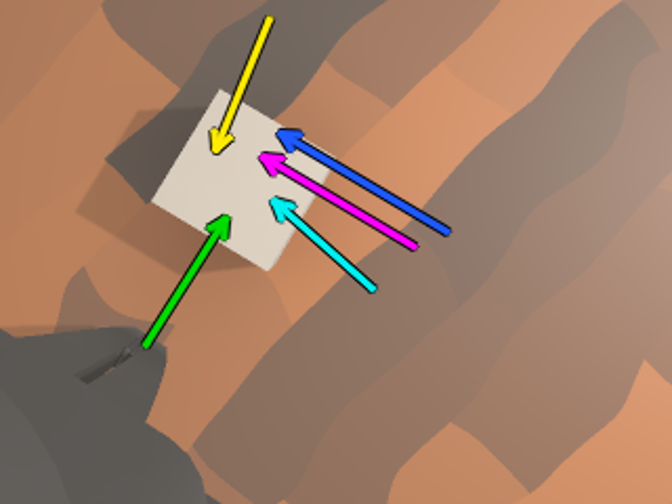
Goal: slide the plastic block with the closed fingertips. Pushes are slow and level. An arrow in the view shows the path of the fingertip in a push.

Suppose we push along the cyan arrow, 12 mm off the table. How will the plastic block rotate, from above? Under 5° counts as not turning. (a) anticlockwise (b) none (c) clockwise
b
